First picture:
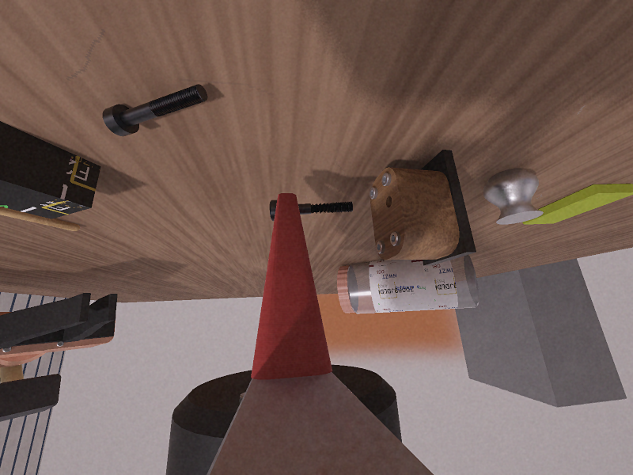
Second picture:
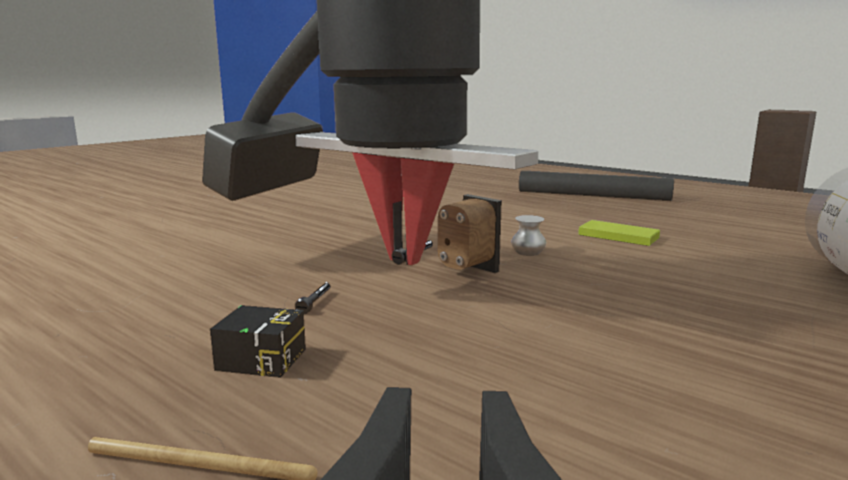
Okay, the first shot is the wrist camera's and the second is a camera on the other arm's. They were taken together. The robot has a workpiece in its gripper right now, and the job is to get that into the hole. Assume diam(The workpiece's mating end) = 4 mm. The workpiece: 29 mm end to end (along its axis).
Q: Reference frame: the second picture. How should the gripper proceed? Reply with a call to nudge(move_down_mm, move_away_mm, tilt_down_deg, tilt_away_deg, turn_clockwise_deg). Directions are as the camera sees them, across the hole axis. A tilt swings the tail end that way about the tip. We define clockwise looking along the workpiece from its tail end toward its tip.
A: nudge(1.5, 1.9, -4, 11, 0)
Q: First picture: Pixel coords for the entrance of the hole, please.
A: [388, 201]
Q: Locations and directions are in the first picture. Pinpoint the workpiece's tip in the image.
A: [352, 206]
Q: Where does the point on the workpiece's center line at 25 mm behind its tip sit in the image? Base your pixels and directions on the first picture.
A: [283, 210]
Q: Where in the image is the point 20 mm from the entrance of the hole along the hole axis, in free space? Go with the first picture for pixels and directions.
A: [337, 199]
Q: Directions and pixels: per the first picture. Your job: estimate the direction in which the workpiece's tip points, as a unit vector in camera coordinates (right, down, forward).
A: [1.00, -0.05, 0.03]
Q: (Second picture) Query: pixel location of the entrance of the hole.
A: [447, 241]
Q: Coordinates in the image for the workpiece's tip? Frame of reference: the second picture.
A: [430, 243]
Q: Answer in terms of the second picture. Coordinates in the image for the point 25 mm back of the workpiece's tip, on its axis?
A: [402, 255]
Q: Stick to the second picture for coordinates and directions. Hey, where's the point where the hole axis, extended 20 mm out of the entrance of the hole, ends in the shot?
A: [421, 249]
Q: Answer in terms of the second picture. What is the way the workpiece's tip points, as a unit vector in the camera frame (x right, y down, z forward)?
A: [0.55, -0.22, 0.81]
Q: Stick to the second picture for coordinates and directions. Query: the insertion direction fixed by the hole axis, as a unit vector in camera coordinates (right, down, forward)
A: [0.70, -0.19, 0.68]
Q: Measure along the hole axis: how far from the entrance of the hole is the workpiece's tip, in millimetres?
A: 14.4 mm
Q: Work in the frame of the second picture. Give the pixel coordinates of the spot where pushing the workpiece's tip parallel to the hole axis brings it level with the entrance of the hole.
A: [448, 238]
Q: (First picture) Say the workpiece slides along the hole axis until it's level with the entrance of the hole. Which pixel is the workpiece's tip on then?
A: [388, 208]
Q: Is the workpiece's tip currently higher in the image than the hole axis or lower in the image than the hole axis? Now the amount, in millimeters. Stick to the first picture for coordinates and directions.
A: Lower, 2.4 mm
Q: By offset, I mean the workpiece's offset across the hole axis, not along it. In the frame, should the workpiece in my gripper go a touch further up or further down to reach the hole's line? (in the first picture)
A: up
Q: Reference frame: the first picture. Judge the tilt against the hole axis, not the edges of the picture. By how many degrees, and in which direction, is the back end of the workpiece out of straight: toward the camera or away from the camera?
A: 10°, away from the camera
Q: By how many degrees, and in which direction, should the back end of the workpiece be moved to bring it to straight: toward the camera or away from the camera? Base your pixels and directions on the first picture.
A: 10°, toward the camera
